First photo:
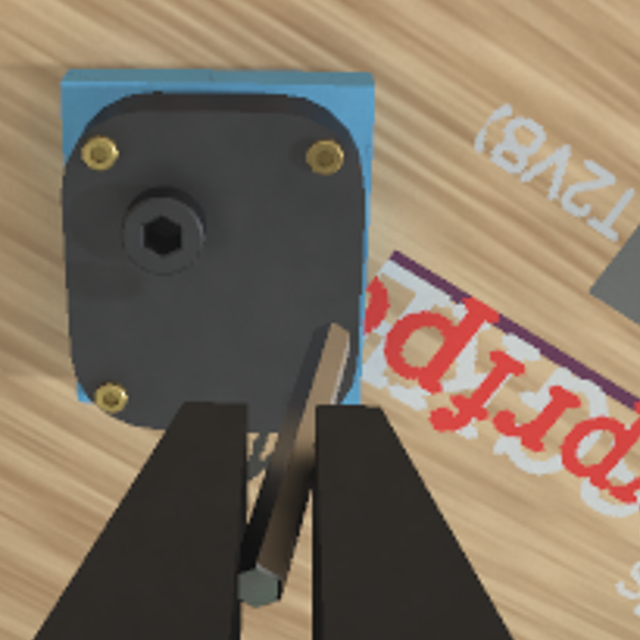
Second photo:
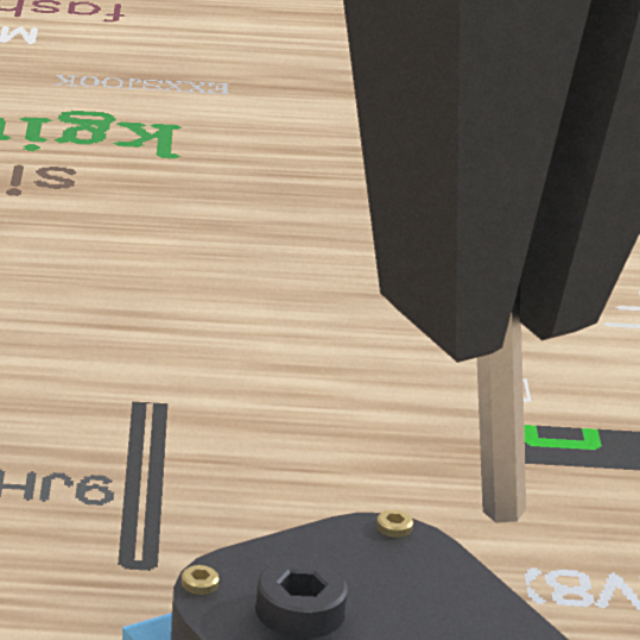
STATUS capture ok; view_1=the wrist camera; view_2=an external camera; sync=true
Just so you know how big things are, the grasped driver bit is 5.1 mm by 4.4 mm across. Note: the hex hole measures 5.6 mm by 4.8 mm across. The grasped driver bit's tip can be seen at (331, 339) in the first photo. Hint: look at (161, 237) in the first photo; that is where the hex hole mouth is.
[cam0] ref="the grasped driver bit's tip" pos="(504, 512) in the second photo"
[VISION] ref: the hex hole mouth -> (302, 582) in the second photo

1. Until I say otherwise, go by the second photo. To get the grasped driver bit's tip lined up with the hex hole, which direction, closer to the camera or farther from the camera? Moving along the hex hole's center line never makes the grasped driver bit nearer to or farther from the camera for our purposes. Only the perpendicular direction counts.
Closer
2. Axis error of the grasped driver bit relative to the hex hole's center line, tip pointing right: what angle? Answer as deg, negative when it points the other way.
8
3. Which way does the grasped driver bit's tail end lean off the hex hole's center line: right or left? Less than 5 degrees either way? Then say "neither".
Left
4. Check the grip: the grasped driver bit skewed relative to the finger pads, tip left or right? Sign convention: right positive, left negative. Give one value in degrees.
9
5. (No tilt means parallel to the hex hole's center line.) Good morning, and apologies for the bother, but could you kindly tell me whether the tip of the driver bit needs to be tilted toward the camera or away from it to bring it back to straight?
Toward
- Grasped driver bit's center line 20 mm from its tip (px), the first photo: (307, 420)
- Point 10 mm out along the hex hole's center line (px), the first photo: (153, 269)
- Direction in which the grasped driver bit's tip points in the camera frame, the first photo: [0.18, -0.34, 0.92]
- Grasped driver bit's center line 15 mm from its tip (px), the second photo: (501, 409)
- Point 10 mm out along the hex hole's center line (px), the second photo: (308, 513)
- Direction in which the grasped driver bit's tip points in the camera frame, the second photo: [0.13, 0.84, 0.53]
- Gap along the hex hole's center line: 9.5 mm
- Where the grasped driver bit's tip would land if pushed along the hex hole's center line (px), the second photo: (495, 577)
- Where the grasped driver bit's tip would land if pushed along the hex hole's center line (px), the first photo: (329, 305)
